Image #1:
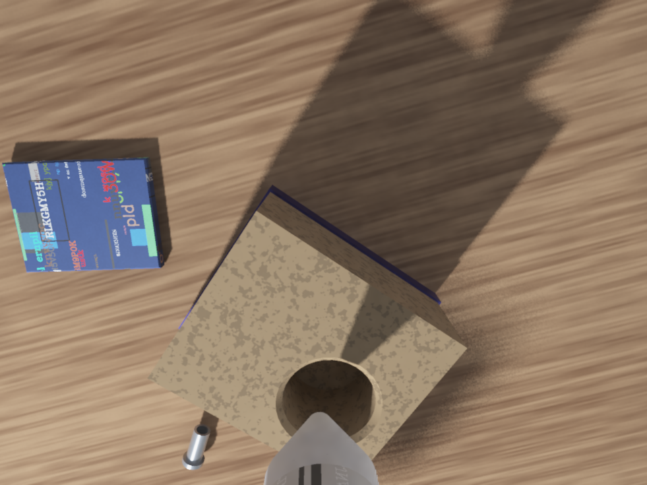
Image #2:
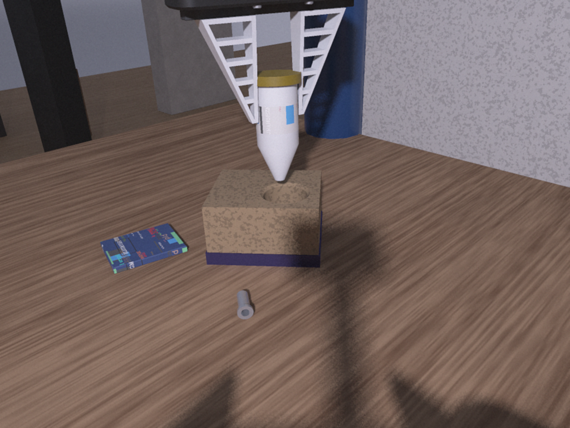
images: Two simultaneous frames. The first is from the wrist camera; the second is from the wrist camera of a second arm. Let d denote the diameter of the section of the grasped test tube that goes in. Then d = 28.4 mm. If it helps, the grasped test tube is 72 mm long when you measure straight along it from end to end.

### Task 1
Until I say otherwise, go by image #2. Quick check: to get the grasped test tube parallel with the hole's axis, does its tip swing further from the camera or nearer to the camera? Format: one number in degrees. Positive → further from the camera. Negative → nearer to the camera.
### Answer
4
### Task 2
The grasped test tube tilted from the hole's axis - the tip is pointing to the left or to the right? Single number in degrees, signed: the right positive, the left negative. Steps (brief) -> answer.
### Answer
Tip at [279, 179]
50 mm back along its center line: [276, 107]
If it were straight, that would be at [277, 108]
The difference has a component of 0.8 px to the left
At about 1.52 px/mm, that's 0.8 / 1.52 = 0.5 mm
Its rear end leans asin(0.5 / 50) = 1° that way, so its tip points to the right
So: 1
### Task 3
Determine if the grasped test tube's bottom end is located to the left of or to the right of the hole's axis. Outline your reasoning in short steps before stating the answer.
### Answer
Tip at [279, 179], hole at [285, 192]
Gap along the axis ≈ 10.6 mm
Pushed straight in, it lands at [280, 192]
Its miss has a component of 4.9 px to the left
Scale that way ≈ 1.4 px/mm
Offset = 4.9 / 1.4 = 3.5 mm
So: left
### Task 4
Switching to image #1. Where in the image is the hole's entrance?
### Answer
[329, 405]
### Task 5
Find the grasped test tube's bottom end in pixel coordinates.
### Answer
[319, 422]
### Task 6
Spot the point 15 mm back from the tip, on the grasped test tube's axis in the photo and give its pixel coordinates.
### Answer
[320, 456]
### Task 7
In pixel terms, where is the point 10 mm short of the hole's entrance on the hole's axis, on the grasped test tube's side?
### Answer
[329, 425]
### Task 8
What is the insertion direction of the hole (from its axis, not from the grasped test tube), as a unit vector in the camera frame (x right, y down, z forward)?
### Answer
[-0.01, -0.27, 0.96]
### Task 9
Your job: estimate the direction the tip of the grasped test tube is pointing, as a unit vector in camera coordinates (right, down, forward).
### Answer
[-0.02, -0.21, 0.98]
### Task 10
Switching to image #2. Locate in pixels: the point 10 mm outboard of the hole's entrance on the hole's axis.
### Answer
[284, 179]
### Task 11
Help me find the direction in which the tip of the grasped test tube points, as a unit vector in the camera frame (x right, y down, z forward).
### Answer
[0.04, 0.91, 0.41]
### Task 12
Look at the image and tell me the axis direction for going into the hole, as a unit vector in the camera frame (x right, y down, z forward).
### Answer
[0.03, 0.89, 0.46]
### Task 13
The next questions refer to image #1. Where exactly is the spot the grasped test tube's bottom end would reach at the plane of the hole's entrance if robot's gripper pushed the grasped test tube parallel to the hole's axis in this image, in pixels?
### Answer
[319, 401]
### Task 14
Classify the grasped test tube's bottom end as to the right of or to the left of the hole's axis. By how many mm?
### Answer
3.1 mm left
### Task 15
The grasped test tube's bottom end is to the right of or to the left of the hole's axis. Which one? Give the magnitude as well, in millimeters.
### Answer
3.1 mm left
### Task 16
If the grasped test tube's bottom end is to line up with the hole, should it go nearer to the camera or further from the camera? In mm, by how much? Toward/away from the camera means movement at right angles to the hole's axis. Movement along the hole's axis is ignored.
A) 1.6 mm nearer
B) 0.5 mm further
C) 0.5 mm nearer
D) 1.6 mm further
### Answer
D
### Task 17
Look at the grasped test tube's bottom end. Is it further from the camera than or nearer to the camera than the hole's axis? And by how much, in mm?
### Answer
1.6 mm nearer
